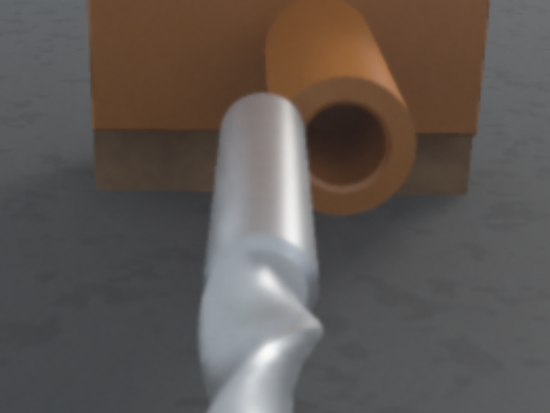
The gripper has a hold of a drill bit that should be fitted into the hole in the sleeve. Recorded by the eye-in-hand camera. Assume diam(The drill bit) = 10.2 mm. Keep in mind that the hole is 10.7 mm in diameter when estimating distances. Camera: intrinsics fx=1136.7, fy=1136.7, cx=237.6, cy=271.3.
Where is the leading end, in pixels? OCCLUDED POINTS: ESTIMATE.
(262, 131)
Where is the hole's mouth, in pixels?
(343, 147)
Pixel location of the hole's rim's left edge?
(301, 154)
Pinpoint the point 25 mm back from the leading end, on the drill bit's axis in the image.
(261, 208)
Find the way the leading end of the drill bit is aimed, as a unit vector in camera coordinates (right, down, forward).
[0.02, -0.43, 0.90]
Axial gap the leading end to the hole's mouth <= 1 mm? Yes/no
Yes
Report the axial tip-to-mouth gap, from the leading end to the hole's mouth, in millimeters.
0.3 mm
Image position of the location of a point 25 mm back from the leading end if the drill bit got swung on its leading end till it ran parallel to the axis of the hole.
(265, 202)
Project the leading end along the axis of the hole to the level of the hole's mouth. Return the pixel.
(262, 130)
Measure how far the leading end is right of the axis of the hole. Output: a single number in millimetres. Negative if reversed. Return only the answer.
-9.6
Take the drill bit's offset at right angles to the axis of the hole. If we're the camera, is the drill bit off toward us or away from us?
toward us
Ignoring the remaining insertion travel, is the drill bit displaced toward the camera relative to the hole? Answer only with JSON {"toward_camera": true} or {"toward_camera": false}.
{"toward_camera": true}
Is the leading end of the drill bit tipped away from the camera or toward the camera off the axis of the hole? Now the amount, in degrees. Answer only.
Toward, 1.3 degrees
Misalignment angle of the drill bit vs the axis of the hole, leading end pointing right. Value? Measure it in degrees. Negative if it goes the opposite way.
1.2
